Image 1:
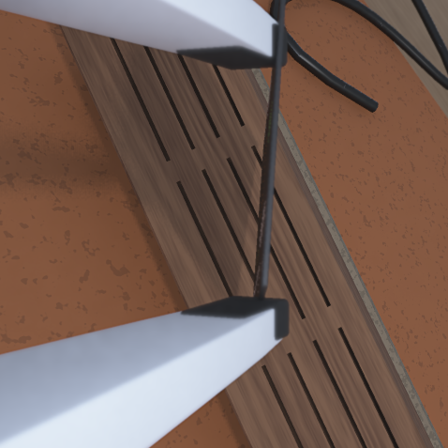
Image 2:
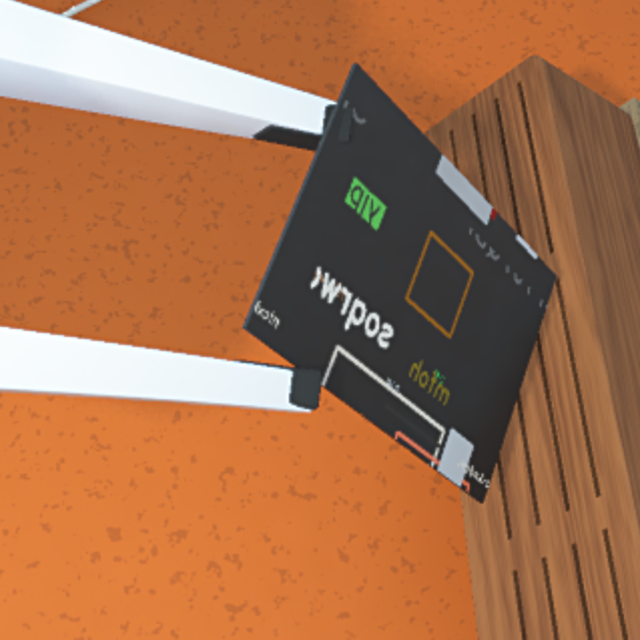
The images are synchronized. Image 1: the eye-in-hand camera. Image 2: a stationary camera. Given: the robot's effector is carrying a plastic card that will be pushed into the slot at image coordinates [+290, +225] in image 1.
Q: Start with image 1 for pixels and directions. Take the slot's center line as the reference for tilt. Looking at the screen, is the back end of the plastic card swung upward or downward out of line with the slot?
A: upward
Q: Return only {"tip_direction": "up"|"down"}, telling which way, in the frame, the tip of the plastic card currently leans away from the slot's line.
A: {"tip_direction": "down"}
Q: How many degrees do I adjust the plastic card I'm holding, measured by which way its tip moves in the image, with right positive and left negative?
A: 13.5°
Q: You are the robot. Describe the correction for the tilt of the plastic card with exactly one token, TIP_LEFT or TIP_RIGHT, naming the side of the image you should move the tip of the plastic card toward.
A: TIP_RIGHT
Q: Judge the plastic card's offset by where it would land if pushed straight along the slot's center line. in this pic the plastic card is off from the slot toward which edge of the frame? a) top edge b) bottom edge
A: b
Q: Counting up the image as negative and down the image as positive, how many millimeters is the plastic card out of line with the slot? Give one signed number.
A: +4 mm
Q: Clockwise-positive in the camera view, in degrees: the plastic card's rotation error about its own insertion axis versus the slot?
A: 27.9°
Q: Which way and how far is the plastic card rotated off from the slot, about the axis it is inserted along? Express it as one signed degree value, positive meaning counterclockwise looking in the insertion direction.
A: -27.9°
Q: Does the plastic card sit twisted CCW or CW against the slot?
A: It sits twisted 27.9° CW.
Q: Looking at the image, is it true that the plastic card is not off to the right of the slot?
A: Yes
